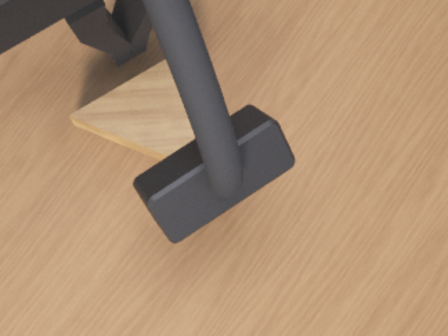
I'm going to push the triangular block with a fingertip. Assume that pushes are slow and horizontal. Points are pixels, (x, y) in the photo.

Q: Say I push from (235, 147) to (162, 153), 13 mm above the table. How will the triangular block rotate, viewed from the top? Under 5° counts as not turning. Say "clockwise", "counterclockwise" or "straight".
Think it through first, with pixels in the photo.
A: In the photo, it goes mostly left.
The center of mass is at (152, 114).
The push's line passes below the center of mass.
Pushing left, below the center of mass, turns it clockwise.
Answer: clockwise
